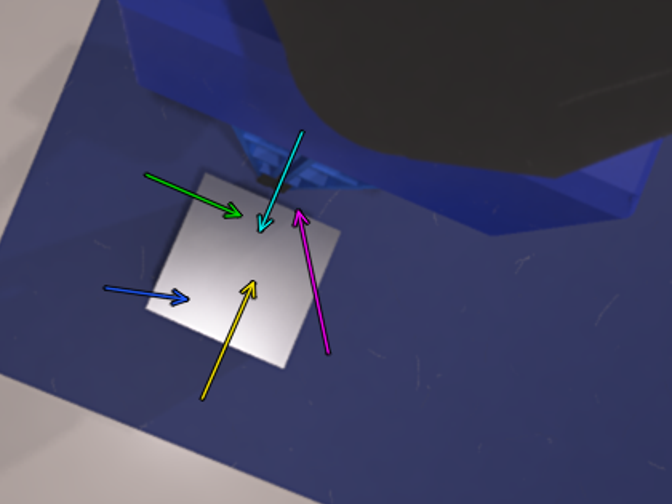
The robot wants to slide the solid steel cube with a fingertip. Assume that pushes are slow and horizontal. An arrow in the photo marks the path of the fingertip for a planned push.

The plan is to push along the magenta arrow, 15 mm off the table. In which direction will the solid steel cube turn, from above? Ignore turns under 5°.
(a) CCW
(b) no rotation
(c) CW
a
